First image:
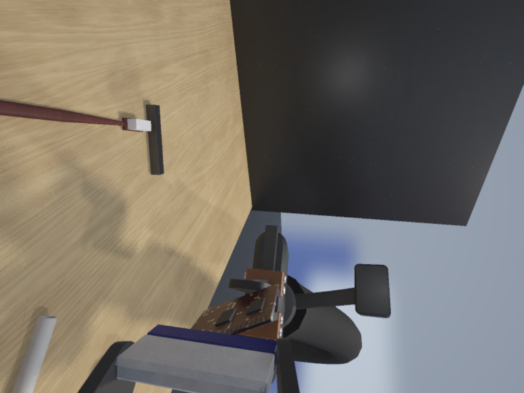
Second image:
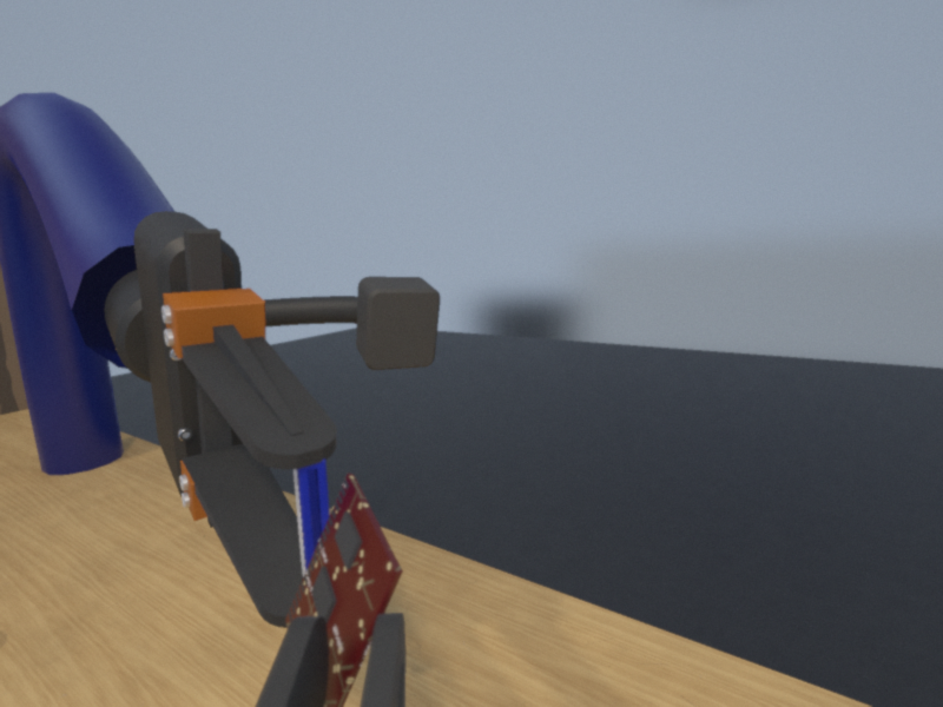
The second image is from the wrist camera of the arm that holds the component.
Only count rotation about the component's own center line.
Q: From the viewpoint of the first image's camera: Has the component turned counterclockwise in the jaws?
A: yes
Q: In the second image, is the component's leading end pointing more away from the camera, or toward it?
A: away
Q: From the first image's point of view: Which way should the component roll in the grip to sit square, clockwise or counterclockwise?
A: clockwise
